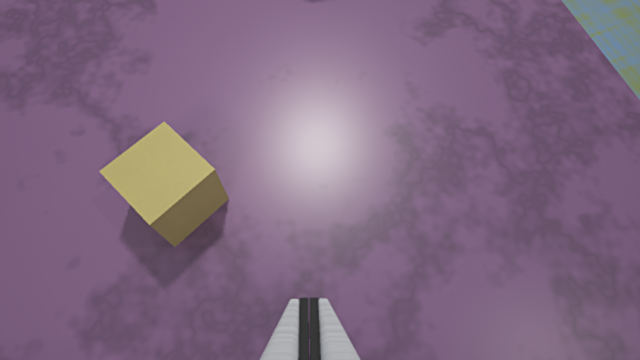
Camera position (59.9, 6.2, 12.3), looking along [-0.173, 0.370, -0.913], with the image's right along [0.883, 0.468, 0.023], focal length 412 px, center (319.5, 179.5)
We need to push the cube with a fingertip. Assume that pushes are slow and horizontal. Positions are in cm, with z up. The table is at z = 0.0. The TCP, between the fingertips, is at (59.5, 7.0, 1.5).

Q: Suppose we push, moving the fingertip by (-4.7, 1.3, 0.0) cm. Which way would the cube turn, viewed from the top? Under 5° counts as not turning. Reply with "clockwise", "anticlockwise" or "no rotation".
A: no rotation

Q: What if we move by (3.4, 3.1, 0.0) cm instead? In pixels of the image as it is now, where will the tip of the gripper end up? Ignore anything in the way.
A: (479, 279)

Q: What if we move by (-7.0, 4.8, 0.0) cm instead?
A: (189, 76)

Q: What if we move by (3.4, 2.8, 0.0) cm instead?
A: (476, 288)

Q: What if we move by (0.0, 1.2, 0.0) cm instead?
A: (331, 280)
